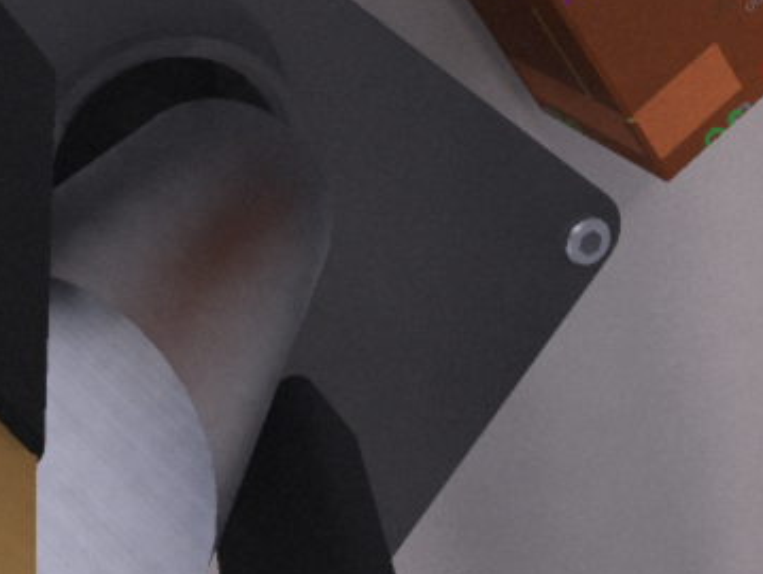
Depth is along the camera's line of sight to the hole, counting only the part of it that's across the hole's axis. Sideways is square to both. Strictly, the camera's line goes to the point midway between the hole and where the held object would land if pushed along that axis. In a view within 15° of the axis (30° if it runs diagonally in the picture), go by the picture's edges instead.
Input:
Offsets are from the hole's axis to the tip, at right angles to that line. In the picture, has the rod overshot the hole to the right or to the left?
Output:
It has overshot to the right.
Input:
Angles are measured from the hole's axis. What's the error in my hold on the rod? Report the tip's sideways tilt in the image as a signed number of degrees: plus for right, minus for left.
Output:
19°
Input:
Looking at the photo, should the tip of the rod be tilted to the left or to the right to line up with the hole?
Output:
To the left.
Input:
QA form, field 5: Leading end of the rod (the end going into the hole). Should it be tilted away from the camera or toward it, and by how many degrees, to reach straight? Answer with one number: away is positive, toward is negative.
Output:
-30°
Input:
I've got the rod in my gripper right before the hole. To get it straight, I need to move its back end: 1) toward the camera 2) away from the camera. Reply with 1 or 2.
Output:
2
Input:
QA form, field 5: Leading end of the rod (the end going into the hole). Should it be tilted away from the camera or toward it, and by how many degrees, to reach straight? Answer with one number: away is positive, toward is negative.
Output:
-30°
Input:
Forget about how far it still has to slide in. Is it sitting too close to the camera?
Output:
No
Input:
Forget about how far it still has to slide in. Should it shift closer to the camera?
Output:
Yes
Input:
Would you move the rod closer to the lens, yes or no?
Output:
Yes
